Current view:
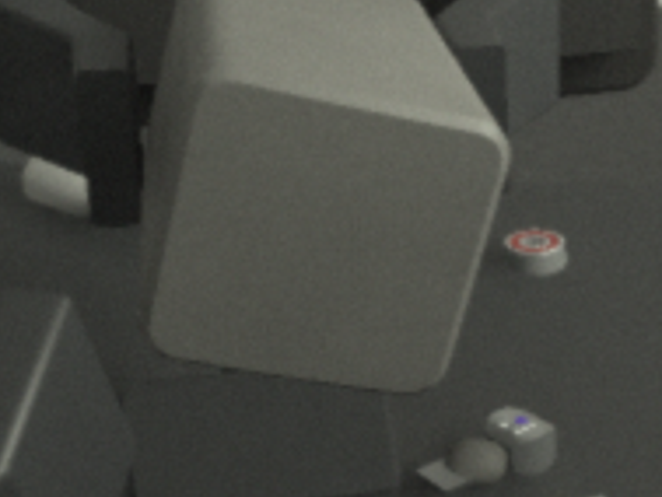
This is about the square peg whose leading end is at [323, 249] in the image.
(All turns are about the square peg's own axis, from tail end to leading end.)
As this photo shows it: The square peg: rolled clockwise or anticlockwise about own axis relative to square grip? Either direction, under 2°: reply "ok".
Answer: Clockwise
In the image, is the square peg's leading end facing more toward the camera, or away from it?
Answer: Toward
